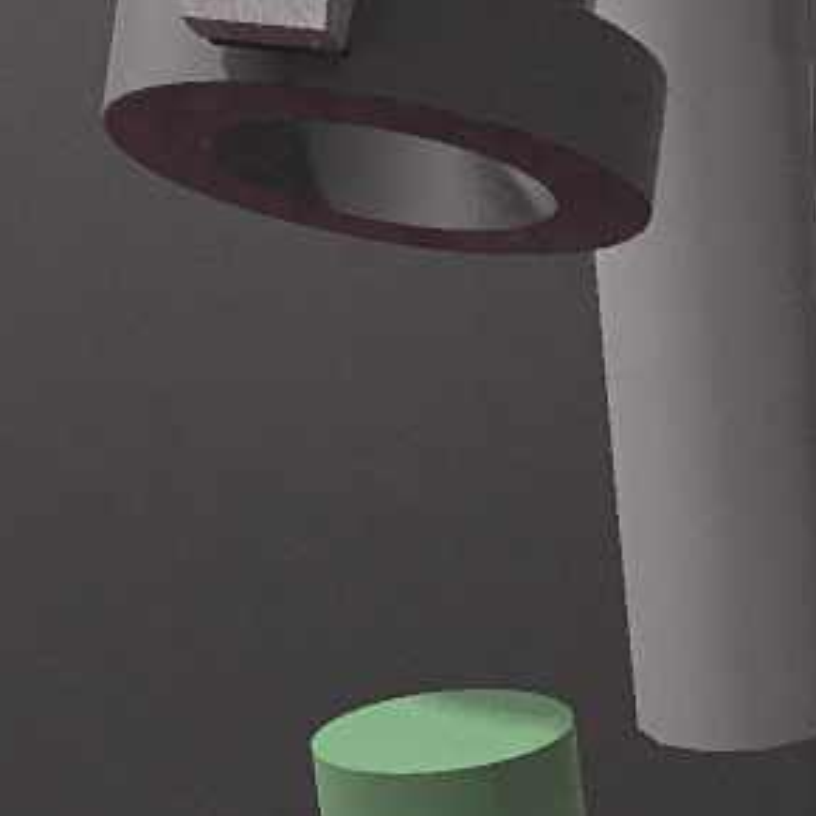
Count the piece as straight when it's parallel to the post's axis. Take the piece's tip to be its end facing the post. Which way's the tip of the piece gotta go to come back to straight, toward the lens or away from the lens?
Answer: Away
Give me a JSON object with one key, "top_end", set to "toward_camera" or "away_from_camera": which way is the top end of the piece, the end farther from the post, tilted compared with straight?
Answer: {"top_end": "away_from_camera"}
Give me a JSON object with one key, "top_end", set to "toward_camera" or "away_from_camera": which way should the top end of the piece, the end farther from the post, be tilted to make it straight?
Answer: {"top_end": "toward_camera"}
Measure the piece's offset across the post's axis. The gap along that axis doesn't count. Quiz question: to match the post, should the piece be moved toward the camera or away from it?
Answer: Toward it
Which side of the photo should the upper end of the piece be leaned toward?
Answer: The left.
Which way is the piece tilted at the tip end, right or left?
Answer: Left
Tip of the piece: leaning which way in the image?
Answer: Left
